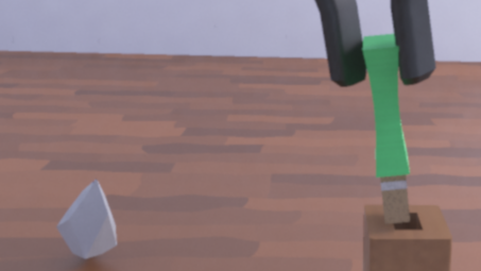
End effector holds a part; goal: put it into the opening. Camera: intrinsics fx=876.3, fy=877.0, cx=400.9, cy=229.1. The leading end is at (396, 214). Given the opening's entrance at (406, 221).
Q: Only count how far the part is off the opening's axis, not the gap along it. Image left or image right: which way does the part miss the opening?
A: Image left

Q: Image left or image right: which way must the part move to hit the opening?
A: Image right

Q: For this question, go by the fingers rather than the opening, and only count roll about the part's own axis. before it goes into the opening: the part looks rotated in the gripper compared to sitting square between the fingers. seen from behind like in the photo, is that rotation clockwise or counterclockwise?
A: counterclockwise

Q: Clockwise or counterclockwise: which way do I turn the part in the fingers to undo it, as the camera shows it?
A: clockwise

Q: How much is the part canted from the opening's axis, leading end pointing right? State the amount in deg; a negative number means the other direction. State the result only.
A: +7

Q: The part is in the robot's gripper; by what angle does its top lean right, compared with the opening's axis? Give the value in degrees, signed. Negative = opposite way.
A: -7

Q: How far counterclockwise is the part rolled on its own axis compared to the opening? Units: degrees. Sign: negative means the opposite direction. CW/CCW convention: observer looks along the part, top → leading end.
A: -4

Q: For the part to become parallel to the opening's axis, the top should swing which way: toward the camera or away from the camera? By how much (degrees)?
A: away, 1 degree
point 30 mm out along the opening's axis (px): (411, 105)
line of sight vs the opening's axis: 71 degrees
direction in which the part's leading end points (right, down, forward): [0.09, 0.93, 0.35]
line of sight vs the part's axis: 70 degrees
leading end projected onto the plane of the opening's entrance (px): (396, 220)
